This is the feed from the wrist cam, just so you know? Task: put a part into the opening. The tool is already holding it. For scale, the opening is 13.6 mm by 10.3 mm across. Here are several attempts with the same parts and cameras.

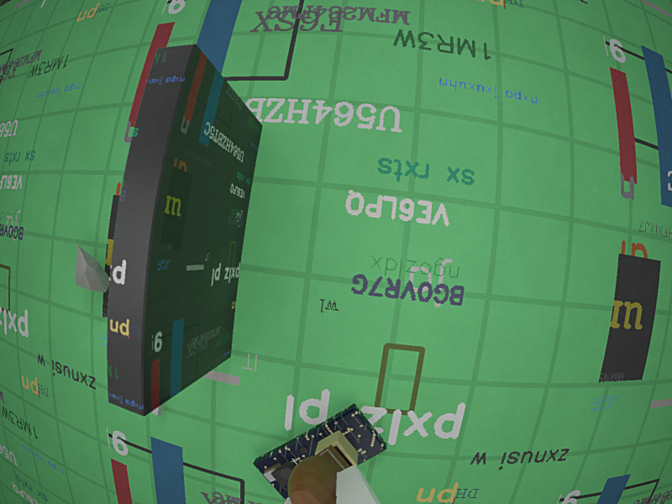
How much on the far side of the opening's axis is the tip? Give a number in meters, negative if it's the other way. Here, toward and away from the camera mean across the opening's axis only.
-0.0016
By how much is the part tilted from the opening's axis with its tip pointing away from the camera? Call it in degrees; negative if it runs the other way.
8
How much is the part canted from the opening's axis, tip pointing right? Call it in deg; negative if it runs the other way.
7
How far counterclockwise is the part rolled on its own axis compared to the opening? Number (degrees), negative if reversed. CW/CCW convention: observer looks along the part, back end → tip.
5

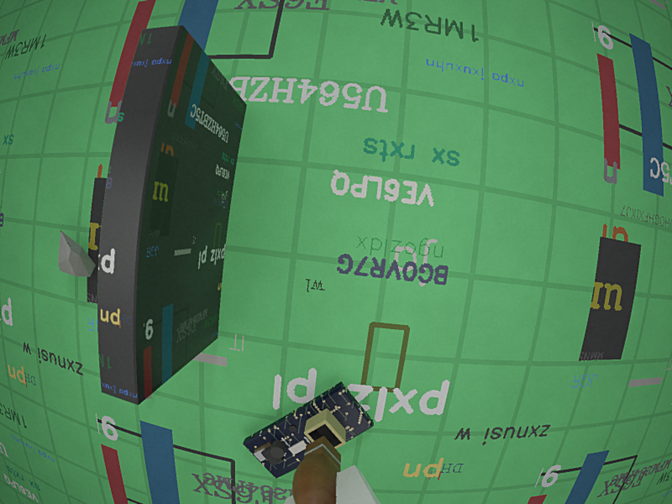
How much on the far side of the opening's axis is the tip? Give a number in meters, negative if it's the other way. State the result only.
0.0000
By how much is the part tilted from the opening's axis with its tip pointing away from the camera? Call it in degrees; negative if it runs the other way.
0
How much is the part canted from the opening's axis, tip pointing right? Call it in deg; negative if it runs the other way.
0
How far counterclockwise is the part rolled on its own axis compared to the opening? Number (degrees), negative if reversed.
0

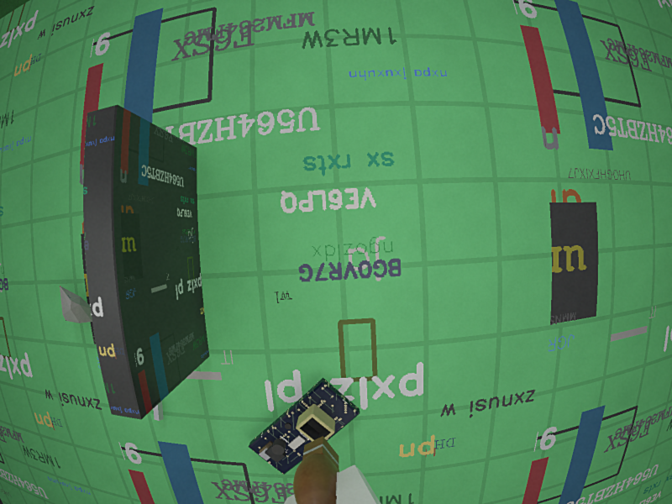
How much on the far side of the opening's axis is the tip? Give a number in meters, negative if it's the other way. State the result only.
-0.0072
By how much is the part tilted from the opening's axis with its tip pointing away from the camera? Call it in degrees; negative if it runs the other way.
1
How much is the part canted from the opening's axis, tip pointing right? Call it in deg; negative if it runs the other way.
-2
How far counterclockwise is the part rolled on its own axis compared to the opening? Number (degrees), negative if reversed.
-14

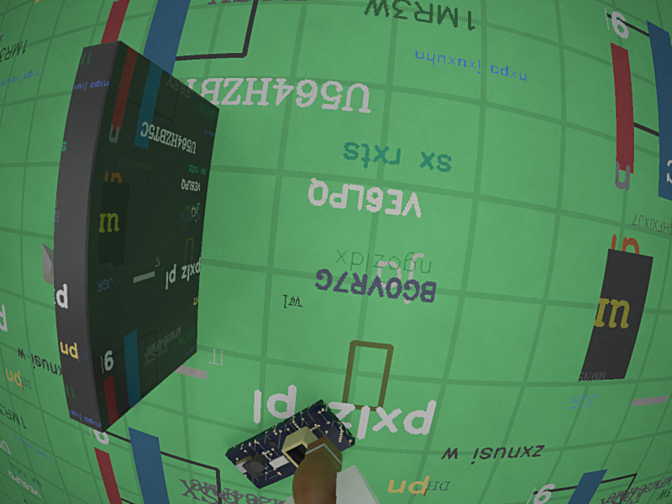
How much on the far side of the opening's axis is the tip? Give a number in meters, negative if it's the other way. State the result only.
-0.0091
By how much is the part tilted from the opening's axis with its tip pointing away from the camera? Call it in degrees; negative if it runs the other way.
2
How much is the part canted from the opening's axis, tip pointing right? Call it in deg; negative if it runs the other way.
-1
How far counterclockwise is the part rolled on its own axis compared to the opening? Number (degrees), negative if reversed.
-1

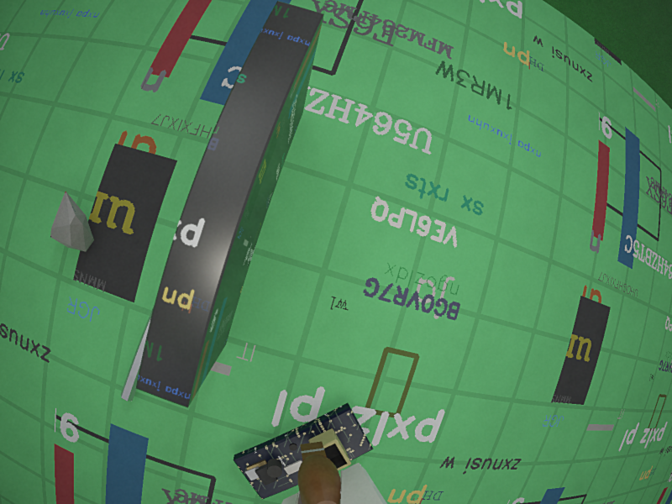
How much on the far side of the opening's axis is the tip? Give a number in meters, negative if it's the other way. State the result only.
-0.0056
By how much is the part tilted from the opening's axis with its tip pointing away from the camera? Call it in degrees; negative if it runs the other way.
0
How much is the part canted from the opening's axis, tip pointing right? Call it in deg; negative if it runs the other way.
0
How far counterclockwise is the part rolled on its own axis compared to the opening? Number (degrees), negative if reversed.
-20

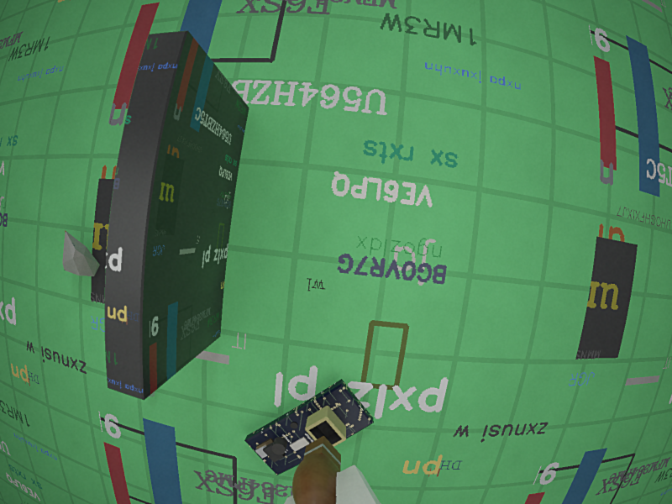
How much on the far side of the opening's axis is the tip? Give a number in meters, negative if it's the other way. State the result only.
0.0000
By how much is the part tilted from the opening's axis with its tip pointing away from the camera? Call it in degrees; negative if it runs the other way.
0
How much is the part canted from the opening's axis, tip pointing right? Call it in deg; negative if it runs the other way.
0
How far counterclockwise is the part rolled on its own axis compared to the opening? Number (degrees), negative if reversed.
0

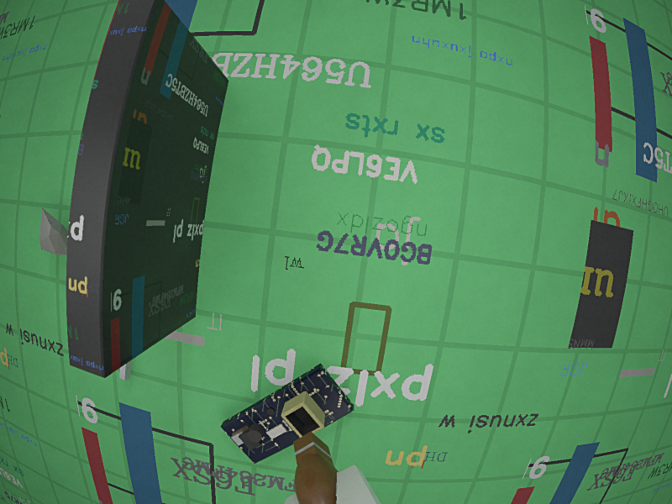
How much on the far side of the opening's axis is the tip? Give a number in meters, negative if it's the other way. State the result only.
0.0053
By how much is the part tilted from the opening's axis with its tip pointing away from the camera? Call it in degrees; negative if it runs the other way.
-8
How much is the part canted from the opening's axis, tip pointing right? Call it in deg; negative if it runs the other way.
-14
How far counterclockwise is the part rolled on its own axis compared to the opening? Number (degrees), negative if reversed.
0

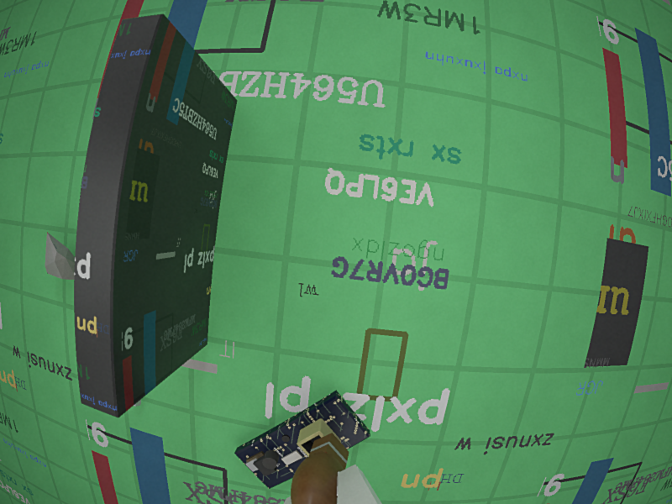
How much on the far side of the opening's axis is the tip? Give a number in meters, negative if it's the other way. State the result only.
-0.0036
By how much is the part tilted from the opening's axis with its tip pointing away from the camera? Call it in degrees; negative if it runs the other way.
-6
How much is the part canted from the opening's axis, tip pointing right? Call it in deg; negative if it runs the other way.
7
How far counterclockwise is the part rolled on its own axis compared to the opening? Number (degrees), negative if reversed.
0
